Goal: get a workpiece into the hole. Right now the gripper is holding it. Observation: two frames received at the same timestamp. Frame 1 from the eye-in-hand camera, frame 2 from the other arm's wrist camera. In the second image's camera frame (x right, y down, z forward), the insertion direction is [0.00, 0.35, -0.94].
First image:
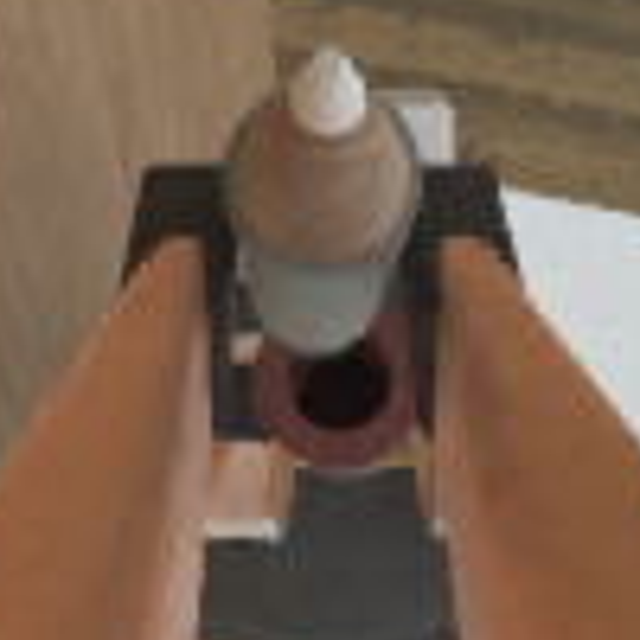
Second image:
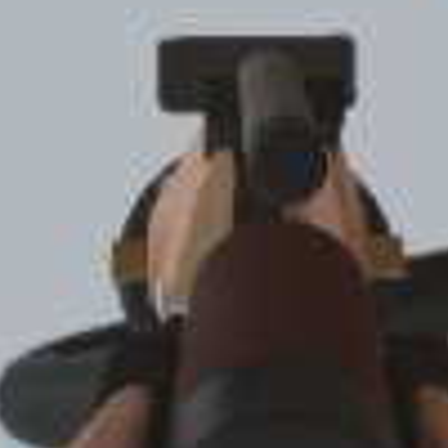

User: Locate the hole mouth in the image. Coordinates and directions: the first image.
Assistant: [339, 378]

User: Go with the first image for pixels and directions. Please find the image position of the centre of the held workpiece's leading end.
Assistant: [314, 296]

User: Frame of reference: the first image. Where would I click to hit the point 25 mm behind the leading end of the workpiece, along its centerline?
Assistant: [316, 265]

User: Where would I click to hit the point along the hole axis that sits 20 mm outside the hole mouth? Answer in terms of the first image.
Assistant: [335, 364]

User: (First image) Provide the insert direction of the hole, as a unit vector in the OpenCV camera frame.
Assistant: [0.04, 0.28, 0.96]

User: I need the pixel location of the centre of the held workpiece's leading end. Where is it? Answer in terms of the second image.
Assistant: [288, 169]

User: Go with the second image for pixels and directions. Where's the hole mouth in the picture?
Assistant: [279, 303]

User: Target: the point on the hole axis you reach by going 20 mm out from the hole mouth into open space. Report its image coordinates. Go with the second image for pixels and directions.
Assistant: [278, 245]

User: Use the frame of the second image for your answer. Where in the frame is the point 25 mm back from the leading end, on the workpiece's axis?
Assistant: [279, 129]

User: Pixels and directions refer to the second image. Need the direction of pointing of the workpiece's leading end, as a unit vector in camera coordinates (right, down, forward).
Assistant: [0.05, 0.33, -0.94]

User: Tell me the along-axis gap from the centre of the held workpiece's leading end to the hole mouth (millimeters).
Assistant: 39

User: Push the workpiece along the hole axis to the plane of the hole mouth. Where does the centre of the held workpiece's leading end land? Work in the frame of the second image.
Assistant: [293, 263]

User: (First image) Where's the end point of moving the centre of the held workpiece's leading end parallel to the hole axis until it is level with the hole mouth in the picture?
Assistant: [326, 336]

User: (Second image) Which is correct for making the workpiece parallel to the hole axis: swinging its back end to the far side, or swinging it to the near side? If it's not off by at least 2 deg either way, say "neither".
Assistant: neither

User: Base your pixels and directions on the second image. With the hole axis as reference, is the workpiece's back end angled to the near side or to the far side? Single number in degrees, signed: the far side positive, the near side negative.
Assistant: 1

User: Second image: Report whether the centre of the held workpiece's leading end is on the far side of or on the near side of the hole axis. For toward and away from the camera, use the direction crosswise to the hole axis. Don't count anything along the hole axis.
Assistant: near side

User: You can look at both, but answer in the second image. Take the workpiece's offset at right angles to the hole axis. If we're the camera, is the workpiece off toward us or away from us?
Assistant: toward us

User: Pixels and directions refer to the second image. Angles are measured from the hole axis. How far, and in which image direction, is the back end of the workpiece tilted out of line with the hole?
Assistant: 3° to the left

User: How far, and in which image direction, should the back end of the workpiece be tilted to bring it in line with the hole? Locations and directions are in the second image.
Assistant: 3° to the right

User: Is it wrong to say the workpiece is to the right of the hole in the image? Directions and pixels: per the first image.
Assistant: Yes

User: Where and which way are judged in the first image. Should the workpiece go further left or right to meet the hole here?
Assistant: right

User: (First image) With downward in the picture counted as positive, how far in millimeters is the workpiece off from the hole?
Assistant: -6 mm

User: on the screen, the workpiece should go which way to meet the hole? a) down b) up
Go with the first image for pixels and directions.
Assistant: a
